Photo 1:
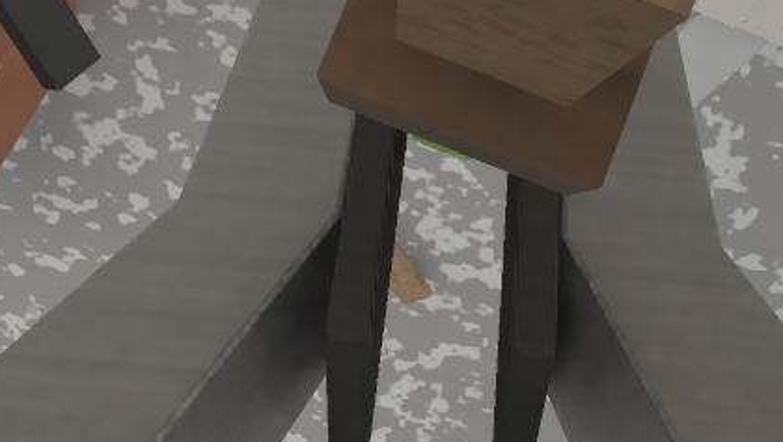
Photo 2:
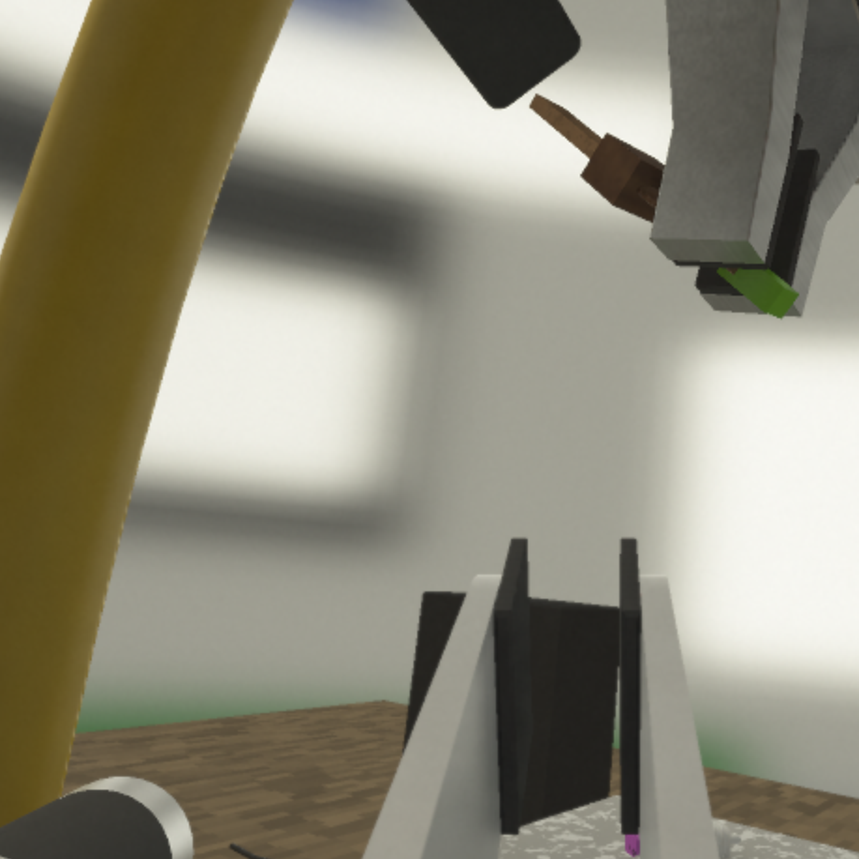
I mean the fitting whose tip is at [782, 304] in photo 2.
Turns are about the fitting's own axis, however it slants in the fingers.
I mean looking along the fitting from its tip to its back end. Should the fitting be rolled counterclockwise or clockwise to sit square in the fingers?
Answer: Clockwise
